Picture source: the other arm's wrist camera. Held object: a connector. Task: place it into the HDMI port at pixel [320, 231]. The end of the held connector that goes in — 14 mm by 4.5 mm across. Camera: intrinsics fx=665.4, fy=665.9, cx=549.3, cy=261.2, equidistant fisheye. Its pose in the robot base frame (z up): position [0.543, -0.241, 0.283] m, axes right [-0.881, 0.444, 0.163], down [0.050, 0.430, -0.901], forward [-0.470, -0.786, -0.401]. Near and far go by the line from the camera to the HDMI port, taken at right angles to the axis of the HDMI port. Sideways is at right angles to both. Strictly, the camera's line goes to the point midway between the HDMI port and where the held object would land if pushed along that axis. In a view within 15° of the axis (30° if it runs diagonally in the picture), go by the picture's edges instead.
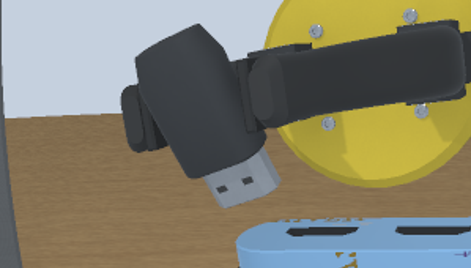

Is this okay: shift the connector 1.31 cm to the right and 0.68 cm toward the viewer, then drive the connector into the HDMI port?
No. Tilt the connector's back end 20.2° to the right and 8.4° away from the viewer, pivoting on its tip. Then make that move, and push it straight in.

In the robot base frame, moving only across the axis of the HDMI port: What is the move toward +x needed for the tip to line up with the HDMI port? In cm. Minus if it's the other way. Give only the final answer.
-1.26

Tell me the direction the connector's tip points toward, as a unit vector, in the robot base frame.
[-0.47, -0.04, -0.88]

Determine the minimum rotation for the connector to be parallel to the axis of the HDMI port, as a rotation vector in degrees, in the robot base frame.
[7, -21, -3]

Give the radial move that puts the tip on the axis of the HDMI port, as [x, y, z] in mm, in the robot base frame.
[-12.6, 7.3, 2.3]

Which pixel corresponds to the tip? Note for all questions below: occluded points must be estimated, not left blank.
(248, 196)

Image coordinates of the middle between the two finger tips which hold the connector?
(192, 106)

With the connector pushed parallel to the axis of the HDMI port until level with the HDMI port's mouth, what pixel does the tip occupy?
(253, 230)

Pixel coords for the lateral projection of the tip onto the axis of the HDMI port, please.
(316, 196)

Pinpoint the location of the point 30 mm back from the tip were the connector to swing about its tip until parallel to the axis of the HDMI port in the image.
(232, 41)
